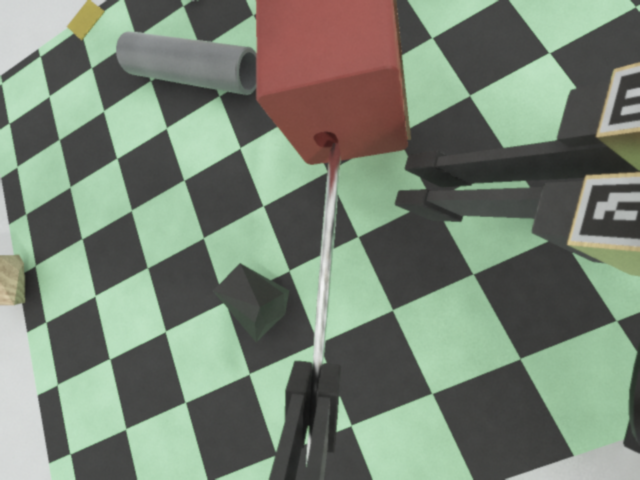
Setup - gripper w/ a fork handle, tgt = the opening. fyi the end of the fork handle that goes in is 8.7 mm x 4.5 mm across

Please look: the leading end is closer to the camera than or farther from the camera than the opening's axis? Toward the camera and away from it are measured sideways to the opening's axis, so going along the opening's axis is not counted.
farther

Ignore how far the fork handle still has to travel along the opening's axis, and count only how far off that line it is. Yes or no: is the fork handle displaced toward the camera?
No

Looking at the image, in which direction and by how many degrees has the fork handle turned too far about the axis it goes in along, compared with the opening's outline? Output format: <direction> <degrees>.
clockwise 12.4

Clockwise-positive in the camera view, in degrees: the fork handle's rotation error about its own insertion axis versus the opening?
12.4°

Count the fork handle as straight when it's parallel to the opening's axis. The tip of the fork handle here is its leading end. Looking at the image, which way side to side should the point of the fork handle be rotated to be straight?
Left

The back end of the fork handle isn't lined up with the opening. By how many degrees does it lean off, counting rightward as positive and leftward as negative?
-7.1°

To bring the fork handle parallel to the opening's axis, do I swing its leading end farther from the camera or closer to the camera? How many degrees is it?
farther, 1.4°

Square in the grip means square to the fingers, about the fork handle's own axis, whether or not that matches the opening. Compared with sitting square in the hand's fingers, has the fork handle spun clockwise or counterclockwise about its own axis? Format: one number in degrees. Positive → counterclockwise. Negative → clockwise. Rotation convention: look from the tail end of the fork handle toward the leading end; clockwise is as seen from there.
-1.1

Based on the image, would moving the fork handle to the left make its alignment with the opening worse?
No

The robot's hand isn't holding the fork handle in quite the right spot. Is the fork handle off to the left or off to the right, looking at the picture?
It's off to the right.

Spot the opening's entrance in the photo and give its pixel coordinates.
(326, 139)

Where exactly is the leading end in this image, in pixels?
(335, 145)

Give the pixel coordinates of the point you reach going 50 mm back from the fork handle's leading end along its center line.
(325, 270)

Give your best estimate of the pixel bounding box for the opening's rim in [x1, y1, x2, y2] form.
[313, 131, 338, 147]

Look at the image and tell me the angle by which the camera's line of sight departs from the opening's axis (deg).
62.3°

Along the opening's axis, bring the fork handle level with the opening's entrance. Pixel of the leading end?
(335, 143)

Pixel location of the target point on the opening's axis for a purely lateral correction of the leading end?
(326, 142)
